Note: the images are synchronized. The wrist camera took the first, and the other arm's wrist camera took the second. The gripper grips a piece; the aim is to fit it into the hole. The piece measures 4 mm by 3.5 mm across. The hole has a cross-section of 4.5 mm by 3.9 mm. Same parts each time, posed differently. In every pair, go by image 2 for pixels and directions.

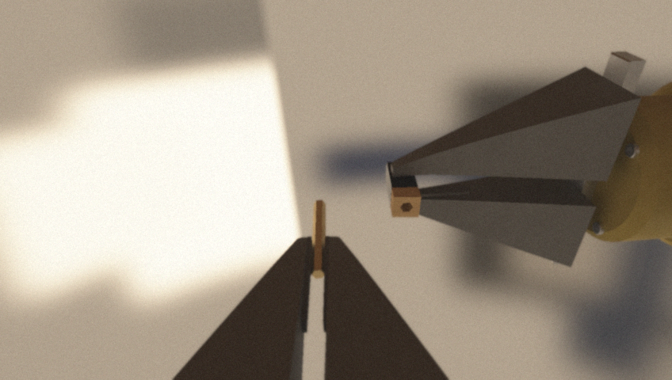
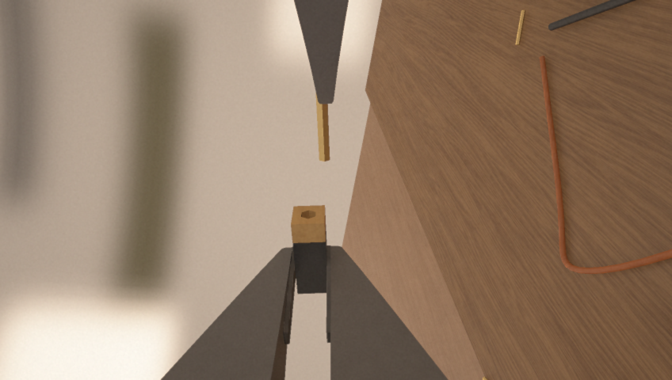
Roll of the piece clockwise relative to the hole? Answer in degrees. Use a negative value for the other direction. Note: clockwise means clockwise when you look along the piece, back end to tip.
-1
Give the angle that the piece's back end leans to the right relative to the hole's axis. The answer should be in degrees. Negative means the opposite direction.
0
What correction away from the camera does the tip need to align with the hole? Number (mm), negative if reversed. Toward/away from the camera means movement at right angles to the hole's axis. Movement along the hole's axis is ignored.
-29.5
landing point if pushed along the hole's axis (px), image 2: (324, 166)
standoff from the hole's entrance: 2.7 mm

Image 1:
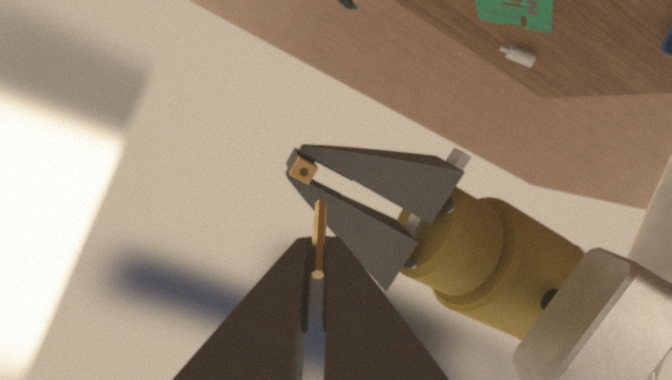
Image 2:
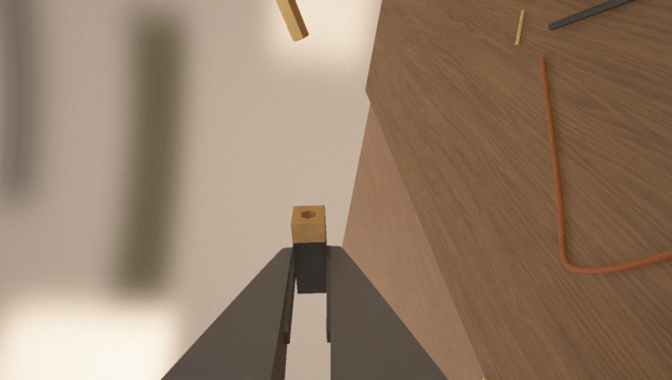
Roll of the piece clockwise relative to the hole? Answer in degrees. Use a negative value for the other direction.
-18
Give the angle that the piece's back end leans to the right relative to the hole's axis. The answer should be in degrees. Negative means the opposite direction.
-20
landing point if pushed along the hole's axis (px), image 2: (312, 214)
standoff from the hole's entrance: 44.9 mm

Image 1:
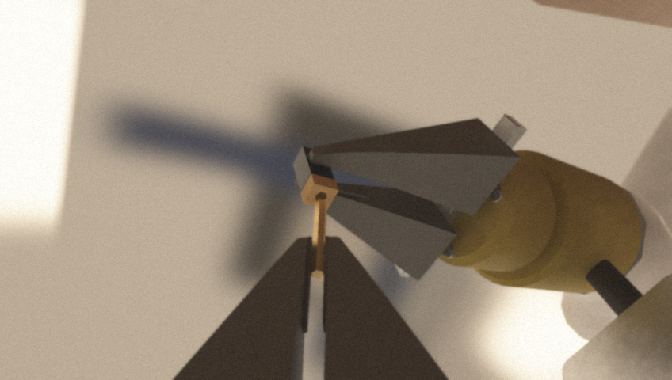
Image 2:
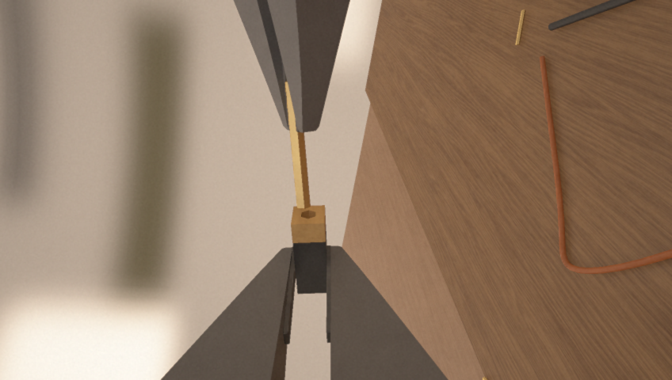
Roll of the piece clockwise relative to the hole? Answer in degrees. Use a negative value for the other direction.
-10
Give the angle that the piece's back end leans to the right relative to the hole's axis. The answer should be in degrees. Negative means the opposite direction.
-1
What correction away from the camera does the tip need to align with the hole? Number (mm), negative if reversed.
-0.1
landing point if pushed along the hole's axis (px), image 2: (304, 214)
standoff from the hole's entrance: 2.3 mm

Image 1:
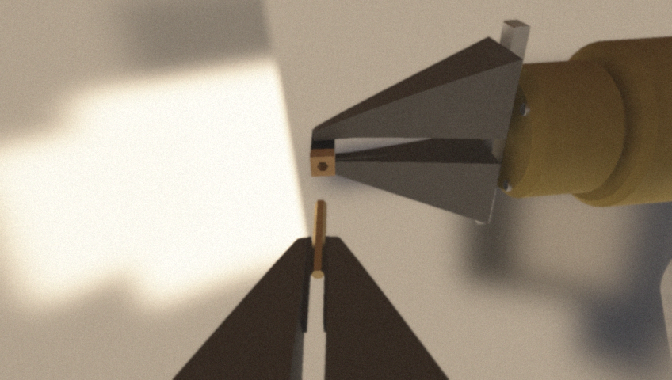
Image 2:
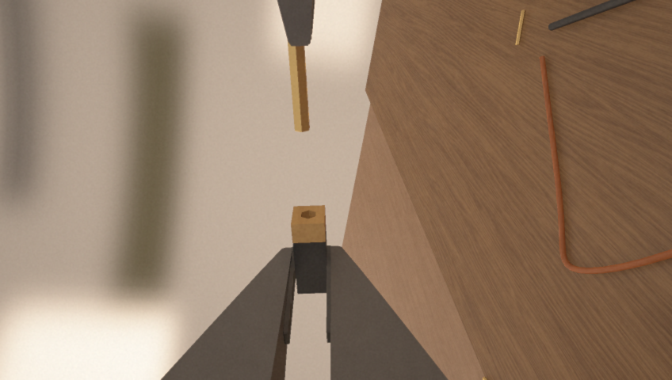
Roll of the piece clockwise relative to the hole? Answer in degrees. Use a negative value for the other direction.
0
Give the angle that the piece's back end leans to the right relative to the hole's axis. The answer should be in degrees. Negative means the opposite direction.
0
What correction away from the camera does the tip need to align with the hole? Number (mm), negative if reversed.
0.0
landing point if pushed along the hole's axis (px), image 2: (308, 214)
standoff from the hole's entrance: 23.9 mm
